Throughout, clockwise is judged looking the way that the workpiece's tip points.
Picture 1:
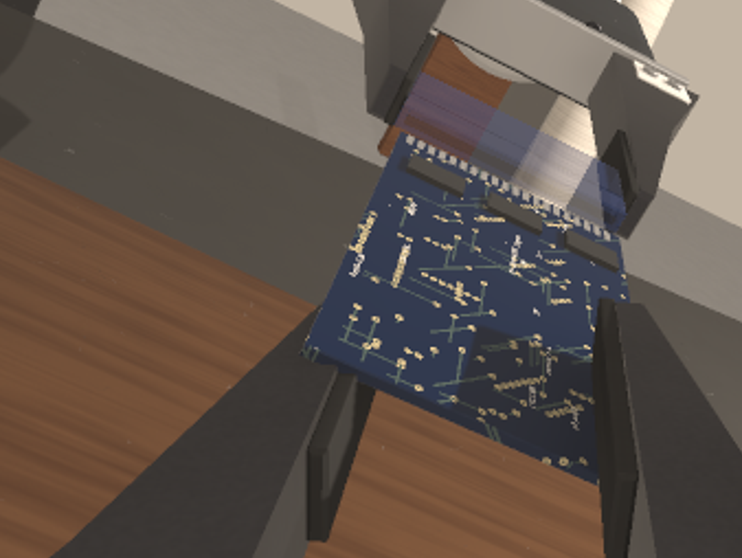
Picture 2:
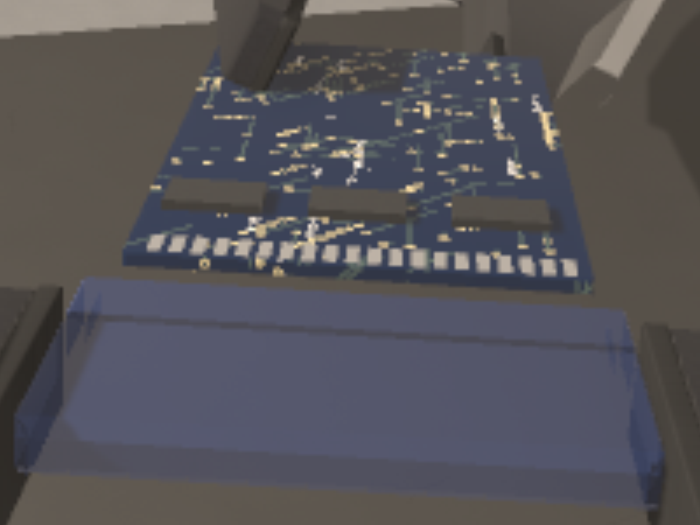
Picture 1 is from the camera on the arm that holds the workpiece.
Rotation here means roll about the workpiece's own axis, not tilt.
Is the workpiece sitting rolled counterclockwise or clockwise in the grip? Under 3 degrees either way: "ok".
clockwise

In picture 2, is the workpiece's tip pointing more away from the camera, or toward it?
toward

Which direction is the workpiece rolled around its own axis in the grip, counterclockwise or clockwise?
clockwise
